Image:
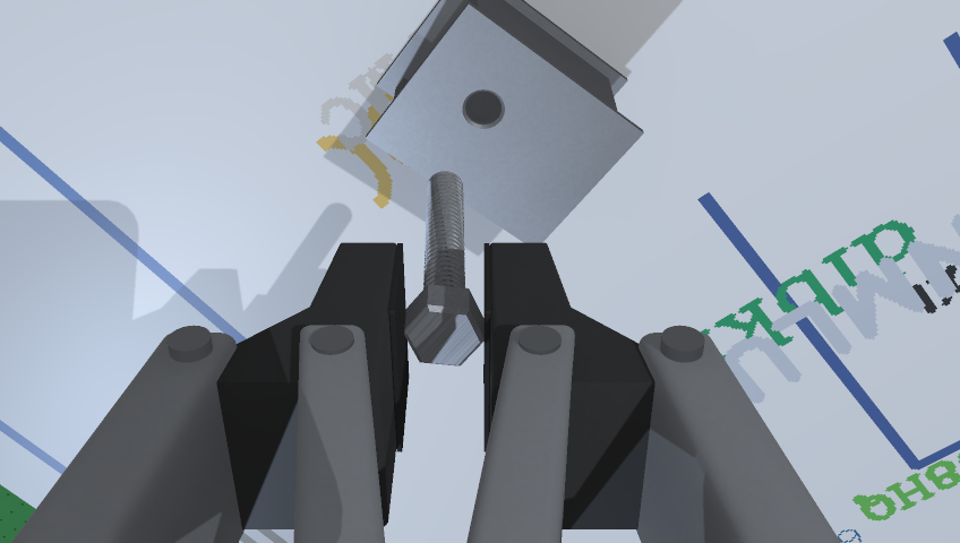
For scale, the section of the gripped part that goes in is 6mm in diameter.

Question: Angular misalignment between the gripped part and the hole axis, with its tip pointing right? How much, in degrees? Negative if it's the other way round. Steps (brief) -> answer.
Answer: Tip at [445, 186]
30 mm back along its center line: [444, 288]
If it were straight, that would be at [439, 288]
The difference has a component of 5.3 px right
At about 7.21 px/mm, that's 5.3 / 7.21 = 0.7 mm
Its rear end leans asin(0.7 / 30) = 1° that way, so its tip points left
Answer: -1
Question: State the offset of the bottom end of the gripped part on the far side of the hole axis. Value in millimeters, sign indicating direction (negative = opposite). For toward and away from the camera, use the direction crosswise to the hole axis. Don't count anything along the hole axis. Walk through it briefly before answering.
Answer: Tip at [445, 186], hole at [483, 109]
Gap along the axis ≈ 29.2 mm
Pushed straight in, it lands at [449, 112]
Its miss has a component of 3.5 px to the far side
Scale that way ≈ 4.94 px/mm
Offset = 3.5 / 4.94 = 0.7 mm
Answer: 0.7
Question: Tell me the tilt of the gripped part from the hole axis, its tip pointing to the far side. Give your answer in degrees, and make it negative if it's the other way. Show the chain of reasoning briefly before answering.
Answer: If it were straight, the gripped part would be seen about 28° from end-on
It's seen about 28° from end-on
Its rear end leans 28 - 28 = 0°
Answer: 0
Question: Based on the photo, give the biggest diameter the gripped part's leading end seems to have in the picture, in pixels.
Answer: 35
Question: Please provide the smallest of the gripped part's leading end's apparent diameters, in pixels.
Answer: 31
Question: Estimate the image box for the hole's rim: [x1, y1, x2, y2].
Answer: [465, 92, 501, 126]
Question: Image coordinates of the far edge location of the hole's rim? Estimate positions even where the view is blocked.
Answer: [483, 126]
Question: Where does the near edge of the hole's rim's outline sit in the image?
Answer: [484, 92]
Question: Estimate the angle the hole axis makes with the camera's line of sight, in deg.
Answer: 24
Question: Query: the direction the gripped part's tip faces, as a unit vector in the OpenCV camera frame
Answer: [-0.02, -0.54, 0.84]
